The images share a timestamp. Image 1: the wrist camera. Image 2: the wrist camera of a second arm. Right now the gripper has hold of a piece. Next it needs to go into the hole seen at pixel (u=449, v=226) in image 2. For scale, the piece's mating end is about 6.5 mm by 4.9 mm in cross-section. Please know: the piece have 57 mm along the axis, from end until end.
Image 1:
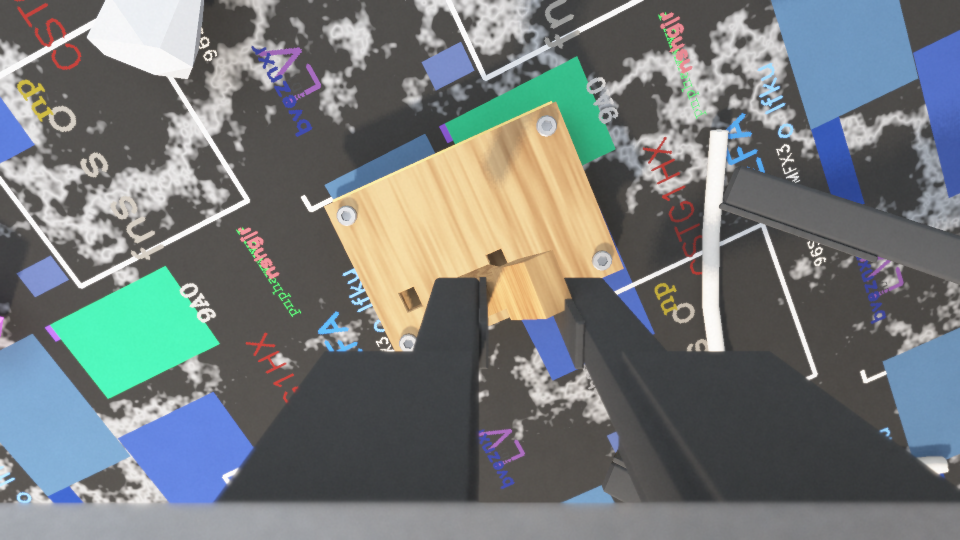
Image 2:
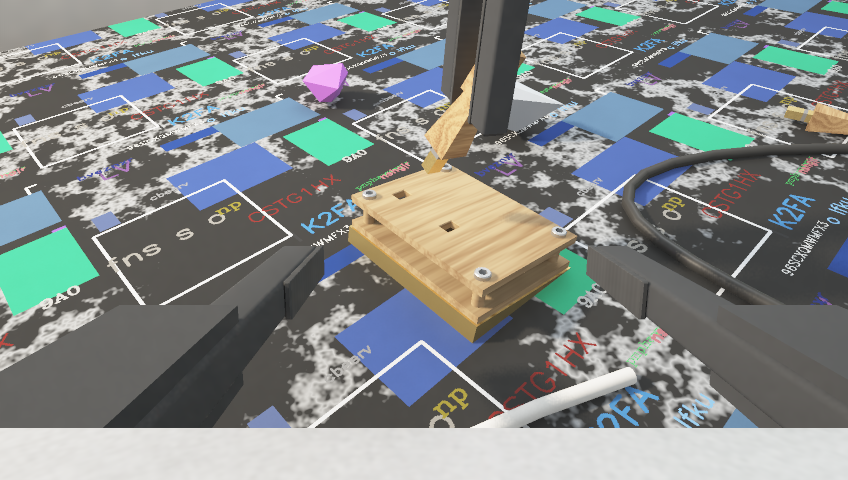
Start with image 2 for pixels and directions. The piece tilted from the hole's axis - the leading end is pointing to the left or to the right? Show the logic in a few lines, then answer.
Leading end at [430, 168]
30 mm back along its center line: [466, 112]
If it were straight, that would be at [436, 94]
The difference has a component of 31.6 px to the right
At about 2.78 px/mm, that's 31.6 / 2.78 = 11.4 mm
Its rear end leans asin(11.4 / 30) = 22° that way, so its leading end points to the left
Answer: left
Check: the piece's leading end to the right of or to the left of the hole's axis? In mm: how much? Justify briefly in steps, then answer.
Leading end at [430, 168], hole at [449, 226]
Gap along the axis ≈ 21.0 mm
Pushed straight in, it lands at [426, 213]
Its miss has a component of 24.7 px to the left
Scale that way ≈ 2.42 px/mm
Offset = 24.7 / 2.42 = 10.2 mm
Answer: left, 10.2 mm
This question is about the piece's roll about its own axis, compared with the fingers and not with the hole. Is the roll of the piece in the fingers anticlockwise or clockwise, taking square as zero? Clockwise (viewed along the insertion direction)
anticlockwise
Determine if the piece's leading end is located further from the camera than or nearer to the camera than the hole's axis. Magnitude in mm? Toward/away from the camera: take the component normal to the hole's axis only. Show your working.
Leading end at [430, 168], hole at [449, 226]
Gap along the axis ≈ 21.0 mm
Pushed straight in, it lands at [426, 213]
Its miss has a component of 10.2 px further from the camera
Scale that way ≈ 1.31 px/mm
Offset = 10.2 / 1.31 = 7.8 mm
Answer: further, 7.8 mm
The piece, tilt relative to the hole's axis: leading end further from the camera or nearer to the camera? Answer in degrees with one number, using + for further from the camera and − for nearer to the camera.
+14
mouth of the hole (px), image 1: [498, 261]
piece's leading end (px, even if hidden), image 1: [461, 297]
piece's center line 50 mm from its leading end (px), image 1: [534, 286]
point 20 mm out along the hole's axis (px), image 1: [499, 274]
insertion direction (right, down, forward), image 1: [0.00, -0.20, 0.98]
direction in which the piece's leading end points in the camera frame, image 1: [-0.34, 0.09, 0.94]
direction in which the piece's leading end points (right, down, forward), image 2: [-0.42, 0.57, 0.70]
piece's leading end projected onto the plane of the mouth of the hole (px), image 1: [463, 281]
